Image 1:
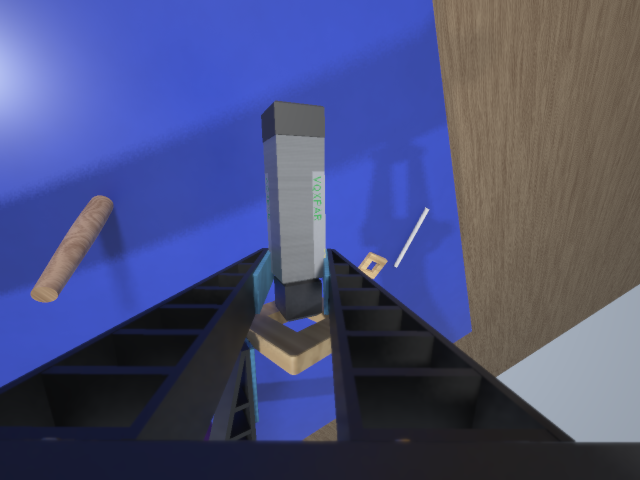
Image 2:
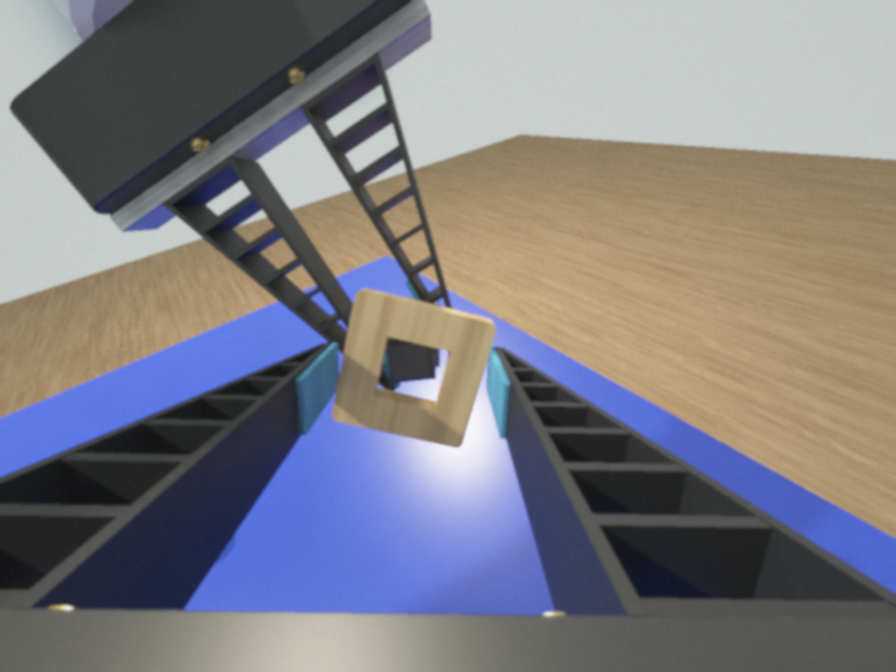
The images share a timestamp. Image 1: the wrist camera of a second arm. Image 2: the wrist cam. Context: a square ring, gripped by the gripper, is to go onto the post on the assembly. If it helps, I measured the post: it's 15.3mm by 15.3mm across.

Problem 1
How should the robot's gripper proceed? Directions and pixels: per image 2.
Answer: Twist the square ring 20° counterclockwise, as seen from its tail end. Then push it straight on.

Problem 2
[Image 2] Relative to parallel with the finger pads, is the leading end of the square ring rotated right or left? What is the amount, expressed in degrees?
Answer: 0°

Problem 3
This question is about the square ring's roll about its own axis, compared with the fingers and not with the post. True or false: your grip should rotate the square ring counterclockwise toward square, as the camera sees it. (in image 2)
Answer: True

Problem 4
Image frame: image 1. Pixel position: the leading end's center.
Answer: (299, 315)

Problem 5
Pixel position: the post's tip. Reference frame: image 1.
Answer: (298, 312)

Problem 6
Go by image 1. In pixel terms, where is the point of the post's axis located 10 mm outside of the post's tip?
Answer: (298, 334)

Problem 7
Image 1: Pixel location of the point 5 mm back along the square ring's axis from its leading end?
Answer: (300, 326)

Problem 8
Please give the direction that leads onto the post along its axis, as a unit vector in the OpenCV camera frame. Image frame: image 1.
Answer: [-0.02, -0.98, -0.19]

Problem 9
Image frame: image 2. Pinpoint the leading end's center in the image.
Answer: (413, 366)

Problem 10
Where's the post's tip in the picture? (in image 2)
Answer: (409, 361)

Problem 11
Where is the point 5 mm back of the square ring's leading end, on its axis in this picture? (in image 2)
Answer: (412, 371)

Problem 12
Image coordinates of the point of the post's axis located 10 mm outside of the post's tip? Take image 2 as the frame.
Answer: (407, 371)

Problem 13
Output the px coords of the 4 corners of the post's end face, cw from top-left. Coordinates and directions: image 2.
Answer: (389, 345), (426, 341), (430, 376), (394, 380)

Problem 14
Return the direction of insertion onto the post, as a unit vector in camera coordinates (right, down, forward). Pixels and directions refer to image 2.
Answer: [-0.01, -0.25, 0.97]

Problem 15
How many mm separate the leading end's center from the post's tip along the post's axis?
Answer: 2.1 mm

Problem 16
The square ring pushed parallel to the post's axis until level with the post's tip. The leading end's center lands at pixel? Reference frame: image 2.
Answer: (413, 364)

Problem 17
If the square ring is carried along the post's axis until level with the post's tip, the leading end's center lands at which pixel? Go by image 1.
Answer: (299, 310)
